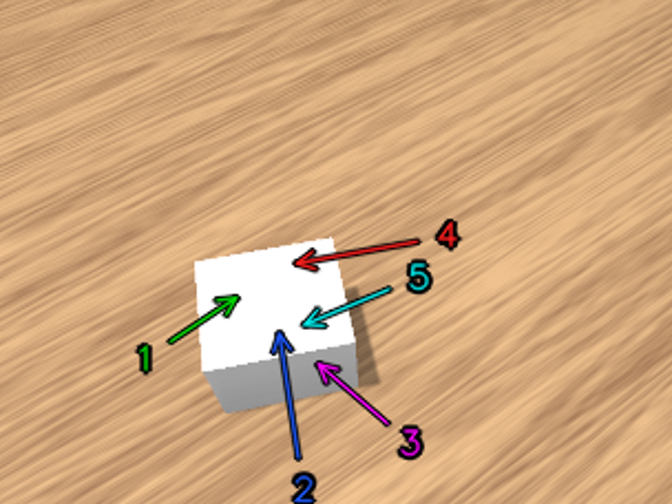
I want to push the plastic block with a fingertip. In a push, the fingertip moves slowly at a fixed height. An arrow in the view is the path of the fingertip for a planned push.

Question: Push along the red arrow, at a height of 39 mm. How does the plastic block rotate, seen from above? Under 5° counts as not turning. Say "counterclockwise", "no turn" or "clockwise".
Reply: counterclockwise
